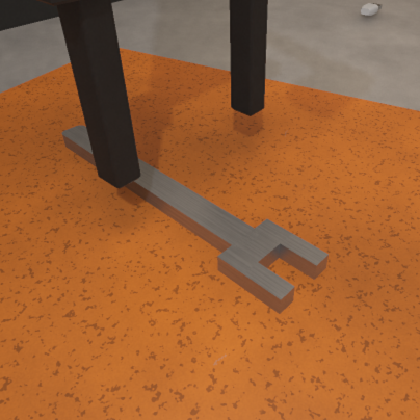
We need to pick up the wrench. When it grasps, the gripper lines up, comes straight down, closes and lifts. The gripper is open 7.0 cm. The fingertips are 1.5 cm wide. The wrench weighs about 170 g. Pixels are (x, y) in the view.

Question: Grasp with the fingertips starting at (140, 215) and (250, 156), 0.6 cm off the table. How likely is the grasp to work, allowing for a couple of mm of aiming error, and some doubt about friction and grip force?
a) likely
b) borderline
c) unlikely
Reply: b
